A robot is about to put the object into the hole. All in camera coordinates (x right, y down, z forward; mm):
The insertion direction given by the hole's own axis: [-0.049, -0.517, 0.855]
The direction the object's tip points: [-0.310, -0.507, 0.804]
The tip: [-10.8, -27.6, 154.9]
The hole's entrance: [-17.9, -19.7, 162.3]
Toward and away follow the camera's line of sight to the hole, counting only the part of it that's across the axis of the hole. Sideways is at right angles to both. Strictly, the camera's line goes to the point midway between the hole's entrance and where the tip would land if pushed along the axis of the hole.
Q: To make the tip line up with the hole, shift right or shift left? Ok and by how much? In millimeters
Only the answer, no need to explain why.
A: Left, 5.8 mm
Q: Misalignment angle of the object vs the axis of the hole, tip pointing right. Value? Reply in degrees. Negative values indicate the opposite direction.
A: -15
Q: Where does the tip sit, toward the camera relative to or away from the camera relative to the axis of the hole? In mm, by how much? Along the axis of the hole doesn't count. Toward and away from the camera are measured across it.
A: Toward, 11.3 mm
